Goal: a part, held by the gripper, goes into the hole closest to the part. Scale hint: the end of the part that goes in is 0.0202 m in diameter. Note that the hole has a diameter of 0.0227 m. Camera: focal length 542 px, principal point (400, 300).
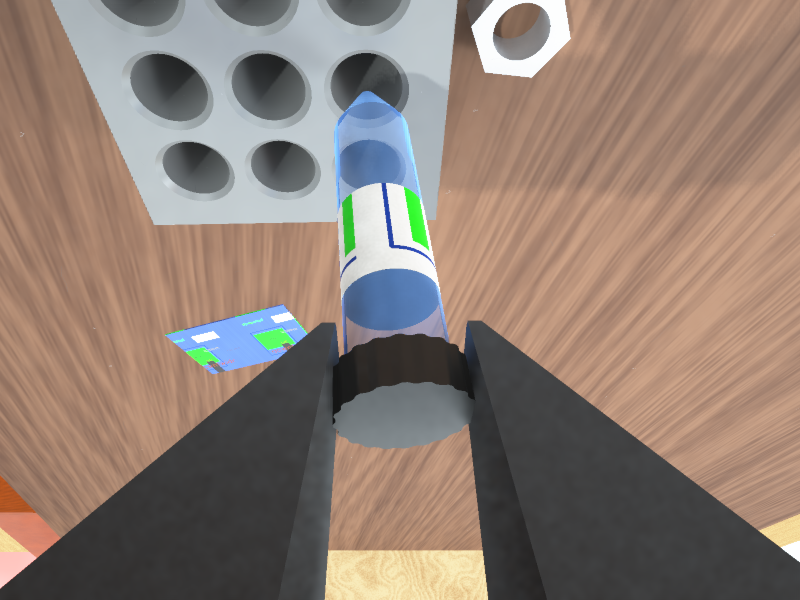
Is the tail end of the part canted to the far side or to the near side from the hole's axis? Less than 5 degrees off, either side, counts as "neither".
neither
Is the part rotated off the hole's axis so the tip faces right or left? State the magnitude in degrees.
3.1 degrees left
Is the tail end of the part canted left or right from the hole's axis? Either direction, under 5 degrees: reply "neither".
neither
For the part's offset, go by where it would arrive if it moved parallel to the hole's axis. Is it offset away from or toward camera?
Toward
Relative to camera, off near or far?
Near
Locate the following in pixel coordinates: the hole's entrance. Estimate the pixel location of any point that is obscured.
(366, 91)
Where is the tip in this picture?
(367, 99)
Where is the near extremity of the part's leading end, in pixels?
(367, 91)
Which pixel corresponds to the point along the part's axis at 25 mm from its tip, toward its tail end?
(373, 151)
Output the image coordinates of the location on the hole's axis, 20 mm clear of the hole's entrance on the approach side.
(367, 128)
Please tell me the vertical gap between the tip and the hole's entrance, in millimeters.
14
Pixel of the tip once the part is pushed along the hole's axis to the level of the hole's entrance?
(366, 74)
